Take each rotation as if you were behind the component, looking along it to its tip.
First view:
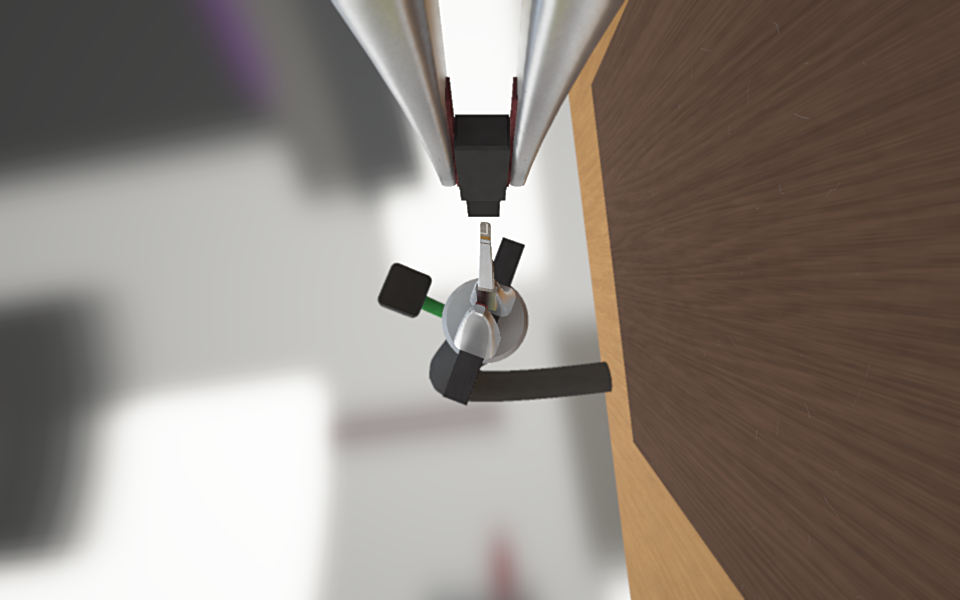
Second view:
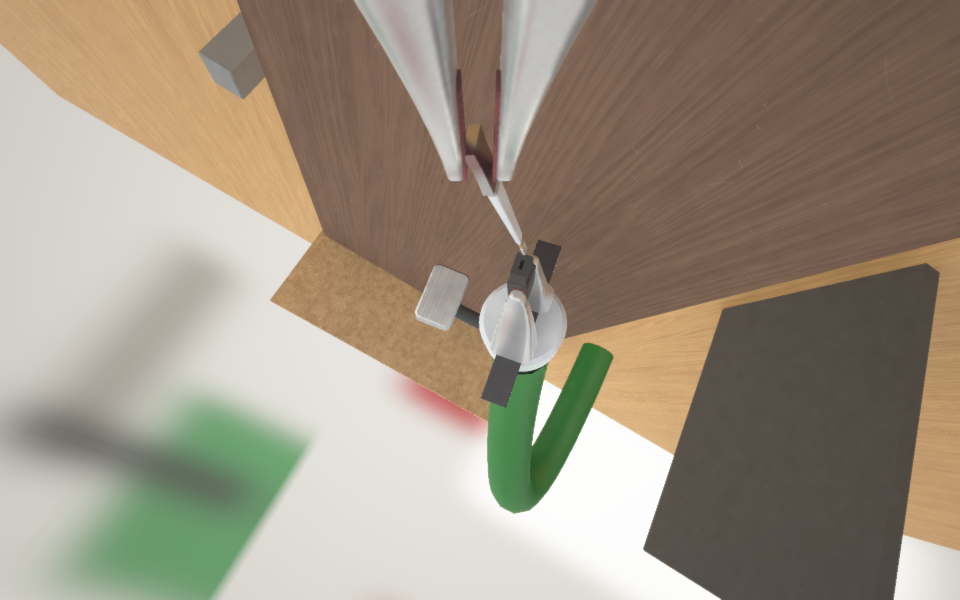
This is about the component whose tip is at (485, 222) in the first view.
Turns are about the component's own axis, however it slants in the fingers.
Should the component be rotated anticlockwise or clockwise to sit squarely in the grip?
Anticlockwise

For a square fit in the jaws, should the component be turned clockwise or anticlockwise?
Anticlockwise
